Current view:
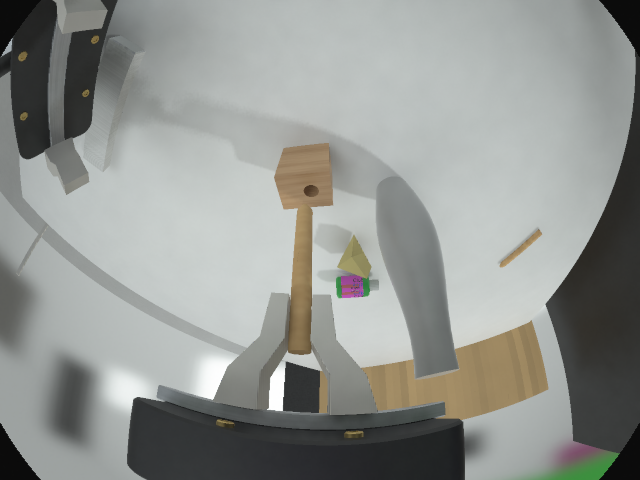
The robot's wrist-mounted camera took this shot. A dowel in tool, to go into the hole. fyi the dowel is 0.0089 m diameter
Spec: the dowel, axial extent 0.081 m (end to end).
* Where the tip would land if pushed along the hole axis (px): (306, 194)
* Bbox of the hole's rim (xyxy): [303, 184, 318, 197]
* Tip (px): (305, 205)
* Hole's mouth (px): (311, 191)
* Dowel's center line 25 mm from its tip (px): (303, 238)
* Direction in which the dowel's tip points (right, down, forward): [-0.01, -0.76, 0.65]
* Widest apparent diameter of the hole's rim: 15 px
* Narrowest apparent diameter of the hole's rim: 12 px

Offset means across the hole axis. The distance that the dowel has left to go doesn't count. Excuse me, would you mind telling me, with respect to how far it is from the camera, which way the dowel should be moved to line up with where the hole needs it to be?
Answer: Nearer the camera

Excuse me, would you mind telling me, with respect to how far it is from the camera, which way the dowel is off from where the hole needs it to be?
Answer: Too far from the camera

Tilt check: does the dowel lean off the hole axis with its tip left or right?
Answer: Left
